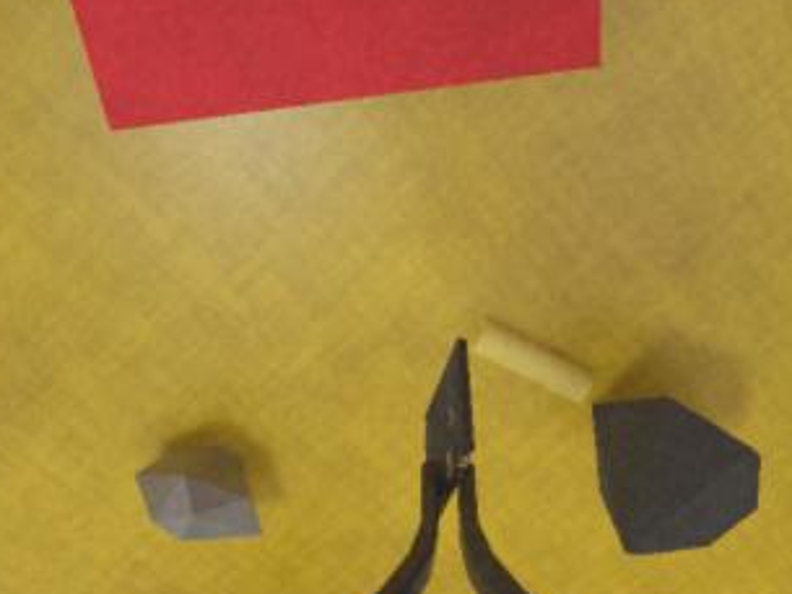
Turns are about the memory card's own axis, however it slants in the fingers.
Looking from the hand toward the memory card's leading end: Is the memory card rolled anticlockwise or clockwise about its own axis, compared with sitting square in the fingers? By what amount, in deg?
15° clockwise
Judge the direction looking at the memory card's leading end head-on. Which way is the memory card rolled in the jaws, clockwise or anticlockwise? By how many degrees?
15° anticlockwise
